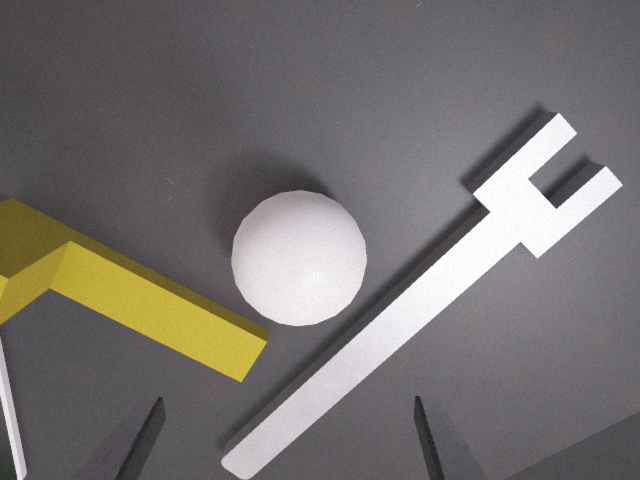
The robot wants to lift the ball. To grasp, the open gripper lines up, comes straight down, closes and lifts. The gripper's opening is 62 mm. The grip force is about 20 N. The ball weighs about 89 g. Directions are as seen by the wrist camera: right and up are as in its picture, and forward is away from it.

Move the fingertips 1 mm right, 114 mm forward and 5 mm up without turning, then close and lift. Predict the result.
It slips out as the fingers close.

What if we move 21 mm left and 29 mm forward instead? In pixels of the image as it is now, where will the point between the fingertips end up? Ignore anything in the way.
(228, 372)

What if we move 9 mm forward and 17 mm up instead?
(291, 330)

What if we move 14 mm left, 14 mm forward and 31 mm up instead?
(243, 276)

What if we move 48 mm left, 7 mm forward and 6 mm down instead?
(107, 419)
